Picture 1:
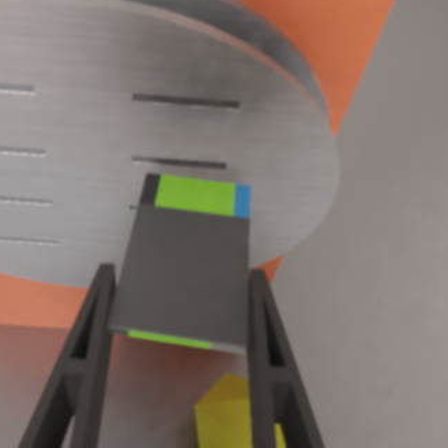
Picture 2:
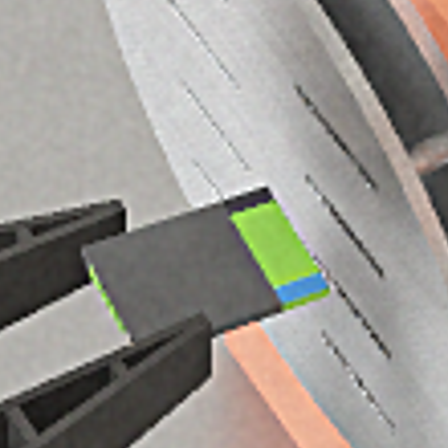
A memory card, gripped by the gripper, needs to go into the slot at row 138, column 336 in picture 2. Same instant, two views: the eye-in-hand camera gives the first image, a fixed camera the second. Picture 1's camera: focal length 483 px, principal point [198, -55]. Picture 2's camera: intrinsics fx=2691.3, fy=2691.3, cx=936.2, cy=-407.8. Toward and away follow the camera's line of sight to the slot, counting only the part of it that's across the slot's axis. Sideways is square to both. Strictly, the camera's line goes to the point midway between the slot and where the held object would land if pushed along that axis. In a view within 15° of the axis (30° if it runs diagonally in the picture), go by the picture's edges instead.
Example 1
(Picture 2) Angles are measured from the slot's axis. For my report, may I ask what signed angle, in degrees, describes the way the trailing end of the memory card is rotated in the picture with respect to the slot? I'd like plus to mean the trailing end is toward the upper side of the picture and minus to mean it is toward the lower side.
+11.0°
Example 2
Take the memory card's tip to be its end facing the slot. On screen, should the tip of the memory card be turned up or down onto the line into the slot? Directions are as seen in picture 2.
up
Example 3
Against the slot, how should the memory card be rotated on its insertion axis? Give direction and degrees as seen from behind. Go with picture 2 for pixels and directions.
Clockwise 3.7°
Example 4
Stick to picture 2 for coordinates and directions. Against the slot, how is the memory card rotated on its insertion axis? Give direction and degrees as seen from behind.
Anticlockwise 3.7°
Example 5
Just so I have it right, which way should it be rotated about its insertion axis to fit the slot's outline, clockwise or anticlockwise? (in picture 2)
Clockwise
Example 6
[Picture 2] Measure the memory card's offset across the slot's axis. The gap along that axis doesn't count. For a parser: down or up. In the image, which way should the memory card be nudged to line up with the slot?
up
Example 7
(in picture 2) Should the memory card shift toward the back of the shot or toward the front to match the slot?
Toward the front
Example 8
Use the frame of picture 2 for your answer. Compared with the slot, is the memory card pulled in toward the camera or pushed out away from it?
Pushed out
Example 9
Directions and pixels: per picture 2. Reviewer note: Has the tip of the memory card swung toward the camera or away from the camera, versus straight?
The tip has swung 6.1° away from the camera.
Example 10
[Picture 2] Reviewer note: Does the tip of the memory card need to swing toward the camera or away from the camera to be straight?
The tip needs to swing 6.1° toward the camera.
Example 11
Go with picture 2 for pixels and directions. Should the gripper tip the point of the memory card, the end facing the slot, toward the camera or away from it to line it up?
Toward the camera
